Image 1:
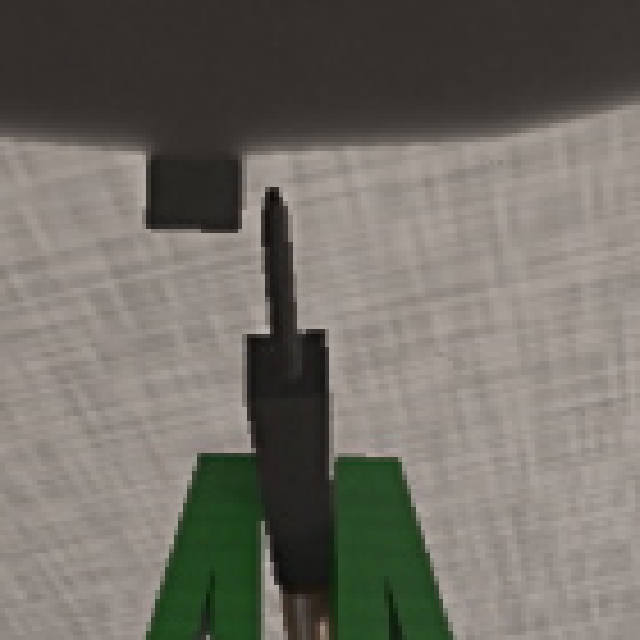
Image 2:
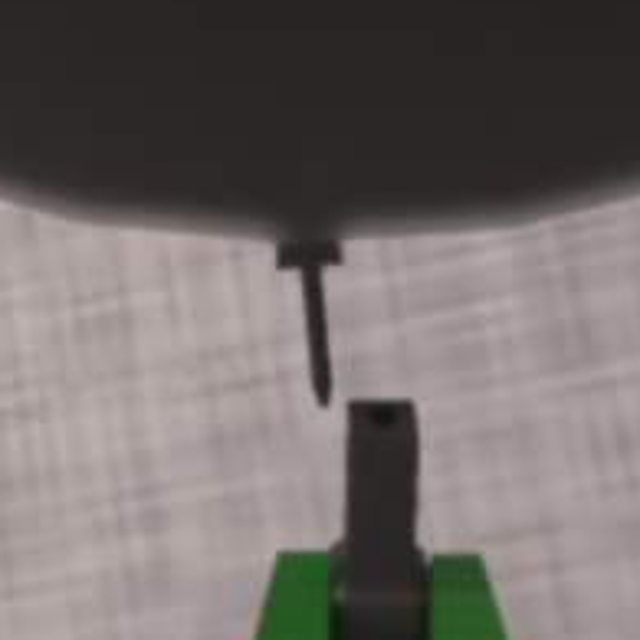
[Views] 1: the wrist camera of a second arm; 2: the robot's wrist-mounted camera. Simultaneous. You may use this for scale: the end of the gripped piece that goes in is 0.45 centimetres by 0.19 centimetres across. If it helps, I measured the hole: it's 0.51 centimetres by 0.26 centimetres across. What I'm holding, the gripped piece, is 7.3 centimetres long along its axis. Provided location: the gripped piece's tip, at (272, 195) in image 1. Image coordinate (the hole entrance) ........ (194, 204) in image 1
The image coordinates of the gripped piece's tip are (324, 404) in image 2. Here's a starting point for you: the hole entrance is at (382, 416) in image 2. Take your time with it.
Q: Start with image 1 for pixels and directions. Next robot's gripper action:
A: Swing the gripped piece's rear end 6° left and 5° closer to the camera, pivoting on its tip. Shift the gripped piece 5.2 mm left and 2.1 mm closer to the camera. Then push it straight in.
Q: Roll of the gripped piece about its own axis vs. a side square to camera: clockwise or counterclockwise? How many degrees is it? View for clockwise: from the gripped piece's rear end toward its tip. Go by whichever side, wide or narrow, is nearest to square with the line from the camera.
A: Hard to tell from this view: somewhere between 20° clockwise and 13° counterclockwise. A closer look or another angle would help.
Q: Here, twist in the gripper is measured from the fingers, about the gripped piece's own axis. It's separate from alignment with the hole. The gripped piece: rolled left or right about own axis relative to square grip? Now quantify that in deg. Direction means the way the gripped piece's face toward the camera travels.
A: Unclear from this view: probably between 17° left and 15° right. I'd look again from closer, or from another side.
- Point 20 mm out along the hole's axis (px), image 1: (188, 461)
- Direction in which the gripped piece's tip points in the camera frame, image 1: [-0.12, -0.83, -0.54]
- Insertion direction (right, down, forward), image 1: [-0.01, -0.88, -0.47]
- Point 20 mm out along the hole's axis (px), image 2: (388, 202)
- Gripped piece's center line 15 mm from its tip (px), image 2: (308, 243)
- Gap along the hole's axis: 0.2 mm
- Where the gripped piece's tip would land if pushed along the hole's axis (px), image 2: (324, 406)
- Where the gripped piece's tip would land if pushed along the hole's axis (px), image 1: (272, 192)
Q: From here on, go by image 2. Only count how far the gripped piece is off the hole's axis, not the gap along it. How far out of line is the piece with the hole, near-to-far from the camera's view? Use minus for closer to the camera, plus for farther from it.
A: +1.9 mm
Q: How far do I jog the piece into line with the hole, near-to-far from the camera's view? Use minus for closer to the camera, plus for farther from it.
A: -1.9 mm
